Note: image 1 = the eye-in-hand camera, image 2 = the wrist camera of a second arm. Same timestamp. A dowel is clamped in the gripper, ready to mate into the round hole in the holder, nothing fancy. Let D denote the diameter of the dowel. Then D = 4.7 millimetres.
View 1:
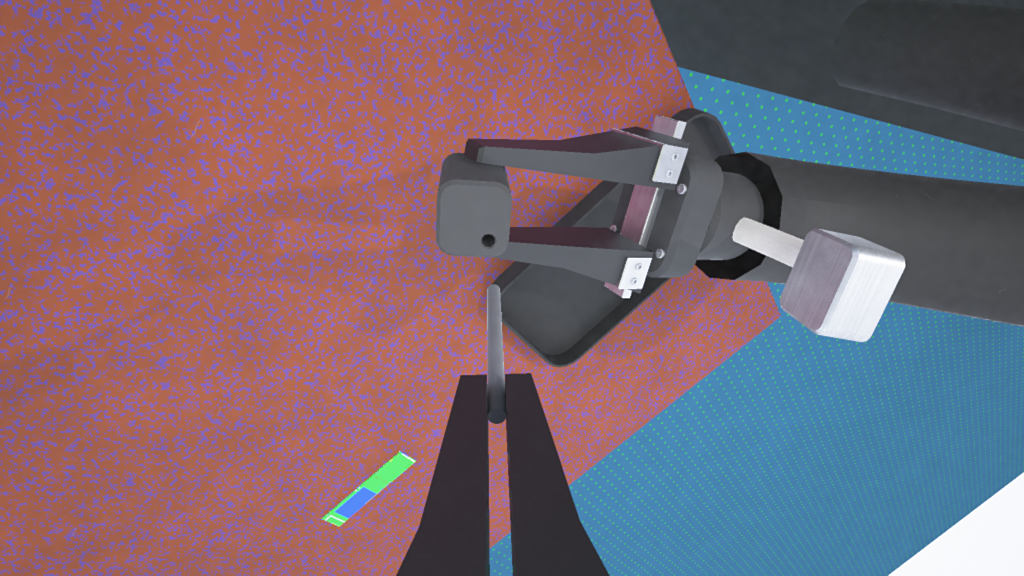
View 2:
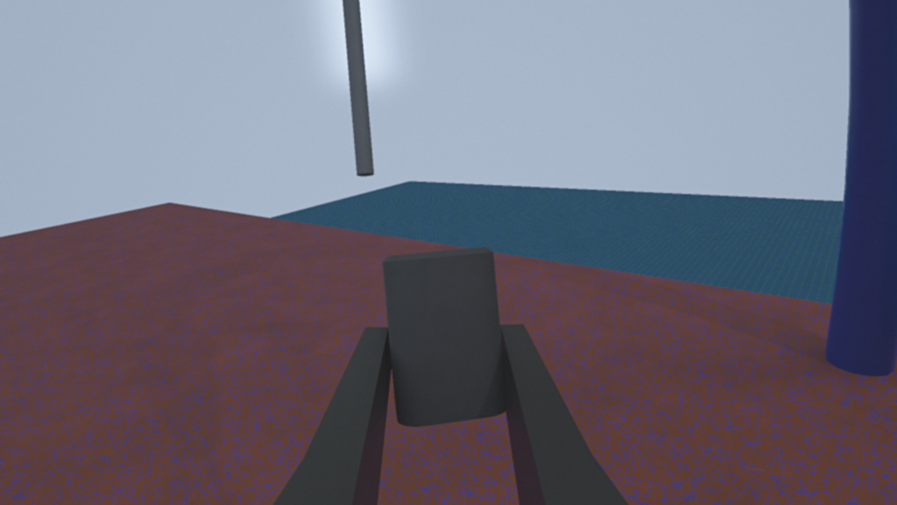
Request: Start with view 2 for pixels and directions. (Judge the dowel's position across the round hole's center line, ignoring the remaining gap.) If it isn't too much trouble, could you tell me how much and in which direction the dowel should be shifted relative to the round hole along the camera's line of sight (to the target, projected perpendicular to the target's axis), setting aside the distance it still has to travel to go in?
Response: 2.1 mm away from the camera
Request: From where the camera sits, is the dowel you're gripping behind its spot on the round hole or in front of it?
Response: In front
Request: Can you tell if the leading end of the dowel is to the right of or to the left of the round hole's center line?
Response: left
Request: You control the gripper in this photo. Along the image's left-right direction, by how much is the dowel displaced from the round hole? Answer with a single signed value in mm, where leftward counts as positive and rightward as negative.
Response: +9.8 mm
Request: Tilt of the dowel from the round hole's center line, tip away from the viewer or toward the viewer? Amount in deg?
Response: 2° toward
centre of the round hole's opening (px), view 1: (488, 241)
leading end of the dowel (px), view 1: (493, 290)
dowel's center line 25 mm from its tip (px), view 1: (494, 325)
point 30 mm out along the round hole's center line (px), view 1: (491, 274)
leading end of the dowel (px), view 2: (365, 174)
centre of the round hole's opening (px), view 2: (409, 253)
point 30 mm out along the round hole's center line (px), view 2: (399, 144)
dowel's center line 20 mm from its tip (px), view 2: (359, 100)
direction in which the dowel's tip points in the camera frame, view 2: [0.09, 1.00, -0.03]
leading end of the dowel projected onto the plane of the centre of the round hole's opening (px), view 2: (372, 257)
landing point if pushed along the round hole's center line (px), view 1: (491, 265)
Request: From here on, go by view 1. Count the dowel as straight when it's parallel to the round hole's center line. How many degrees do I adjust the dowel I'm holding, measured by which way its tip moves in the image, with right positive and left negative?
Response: -2°
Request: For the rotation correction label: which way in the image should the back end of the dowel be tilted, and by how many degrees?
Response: Right, 2°
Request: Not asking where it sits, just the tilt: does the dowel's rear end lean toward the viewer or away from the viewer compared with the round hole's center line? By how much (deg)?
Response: 1° toward
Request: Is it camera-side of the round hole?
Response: No.
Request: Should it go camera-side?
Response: Yes.
